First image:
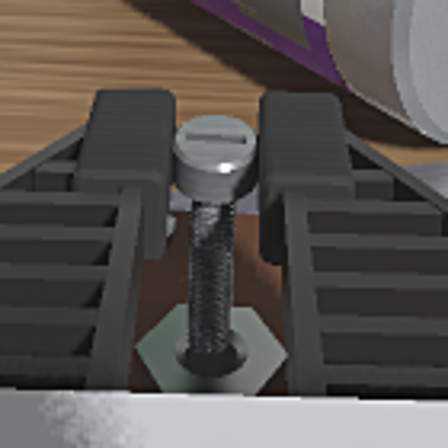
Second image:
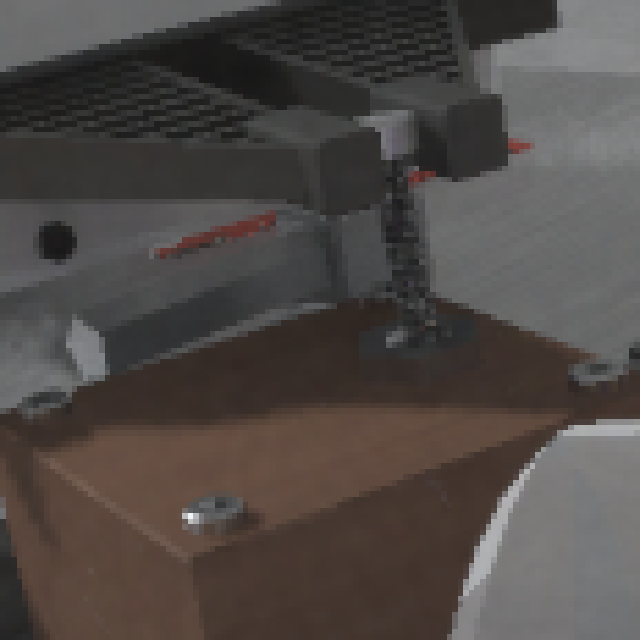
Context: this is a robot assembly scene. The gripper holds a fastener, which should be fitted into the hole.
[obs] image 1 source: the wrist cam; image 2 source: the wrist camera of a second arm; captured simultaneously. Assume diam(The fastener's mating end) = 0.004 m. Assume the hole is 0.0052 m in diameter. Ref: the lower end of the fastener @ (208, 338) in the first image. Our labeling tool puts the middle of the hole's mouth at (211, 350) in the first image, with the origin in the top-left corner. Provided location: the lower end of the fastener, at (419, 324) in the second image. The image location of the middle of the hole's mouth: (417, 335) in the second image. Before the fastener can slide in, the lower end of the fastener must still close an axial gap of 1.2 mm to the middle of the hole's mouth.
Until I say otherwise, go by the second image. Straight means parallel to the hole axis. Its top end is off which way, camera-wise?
Away from the camera.

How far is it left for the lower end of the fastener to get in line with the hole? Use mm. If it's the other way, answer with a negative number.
0.4
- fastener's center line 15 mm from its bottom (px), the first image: (213, 206)
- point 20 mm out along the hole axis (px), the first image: (216, 158)
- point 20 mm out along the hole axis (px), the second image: (391, 151)
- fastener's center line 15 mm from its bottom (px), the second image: (391, 185)
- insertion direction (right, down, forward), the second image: [0.12, 0.92, 0.38]
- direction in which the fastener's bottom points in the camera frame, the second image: [0.18, 0.93, 0.31]
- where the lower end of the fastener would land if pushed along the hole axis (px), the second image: (421, 335)
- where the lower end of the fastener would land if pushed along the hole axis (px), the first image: (207, 349)

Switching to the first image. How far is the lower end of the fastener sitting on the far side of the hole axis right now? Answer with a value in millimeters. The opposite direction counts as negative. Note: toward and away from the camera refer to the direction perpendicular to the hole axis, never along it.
0.1
